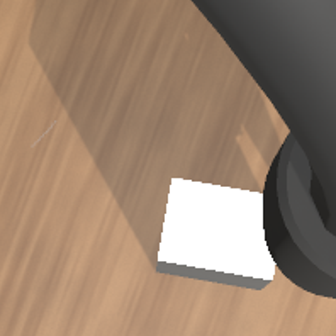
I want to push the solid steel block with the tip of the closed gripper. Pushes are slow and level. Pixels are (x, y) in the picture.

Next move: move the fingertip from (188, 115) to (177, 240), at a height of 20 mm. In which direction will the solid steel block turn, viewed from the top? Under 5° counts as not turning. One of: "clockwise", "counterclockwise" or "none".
counterclockwise
